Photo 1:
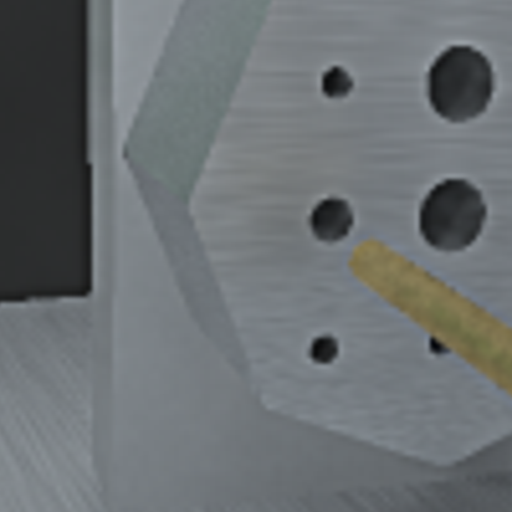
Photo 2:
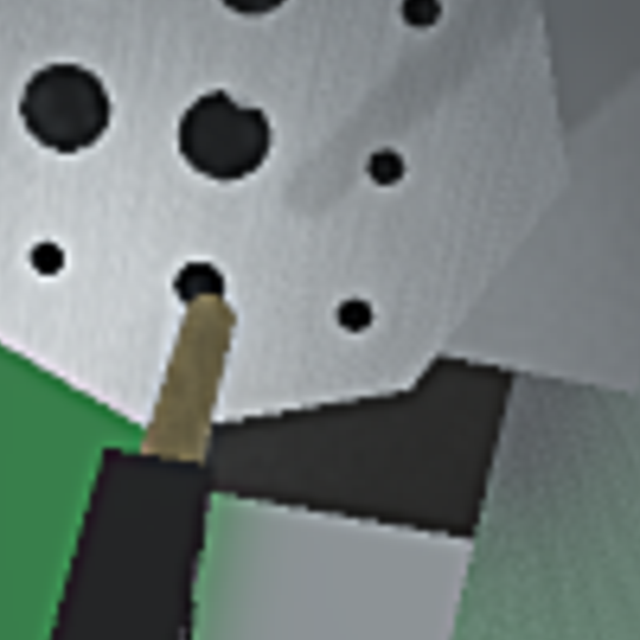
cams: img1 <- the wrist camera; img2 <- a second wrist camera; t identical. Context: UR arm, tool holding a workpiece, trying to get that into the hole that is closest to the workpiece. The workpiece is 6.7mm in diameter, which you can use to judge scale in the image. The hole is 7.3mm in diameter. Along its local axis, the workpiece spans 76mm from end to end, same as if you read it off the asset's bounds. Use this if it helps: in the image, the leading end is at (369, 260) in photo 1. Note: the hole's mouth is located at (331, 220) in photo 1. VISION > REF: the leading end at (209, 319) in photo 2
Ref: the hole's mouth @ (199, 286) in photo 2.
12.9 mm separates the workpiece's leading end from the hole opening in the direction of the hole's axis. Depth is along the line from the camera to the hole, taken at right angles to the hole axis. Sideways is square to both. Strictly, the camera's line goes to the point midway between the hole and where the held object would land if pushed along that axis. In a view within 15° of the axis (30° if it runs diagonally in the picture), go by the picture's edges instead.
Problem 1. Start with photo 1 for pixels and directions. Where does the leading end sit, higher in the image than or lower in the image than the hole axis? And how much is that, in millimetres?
lower, 3.2 mm
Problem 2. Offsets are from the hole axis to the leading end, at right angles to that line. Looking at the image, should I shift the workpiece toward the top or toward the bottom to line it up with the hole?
Shift it toward the top of the image.
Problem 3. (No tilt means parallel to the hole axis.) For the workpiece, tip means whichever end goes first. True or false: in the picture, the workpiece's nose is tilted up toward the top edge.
True
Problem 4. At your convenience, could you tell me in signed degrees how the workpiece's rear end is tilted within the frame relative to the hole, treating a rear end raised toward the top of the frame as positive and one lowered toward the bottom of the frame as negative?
-2°
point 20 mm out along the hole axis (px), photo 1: (382, 252)
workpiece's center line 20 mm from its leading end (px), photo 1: (432, 305)
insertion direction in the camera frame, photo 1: [-0.15, -0.30, 0.94]
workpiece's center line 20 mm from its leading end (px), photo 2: (192, 381)
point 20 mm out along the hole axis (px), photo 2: (175, 346)
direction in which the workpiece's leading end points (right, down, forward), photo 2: [-0.08, -0.47, 0.88]
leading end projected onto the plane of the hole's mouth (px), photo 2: (223, 281)
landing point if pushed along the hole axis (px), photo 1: (338, 239)
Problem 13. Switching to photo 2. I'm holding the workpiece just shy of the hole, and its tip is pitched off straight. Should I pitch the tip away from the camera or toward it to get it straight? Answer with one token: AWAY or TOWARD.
TOWARD
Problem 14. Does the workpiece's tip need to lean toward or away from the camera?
It needs to lean toward the camera.
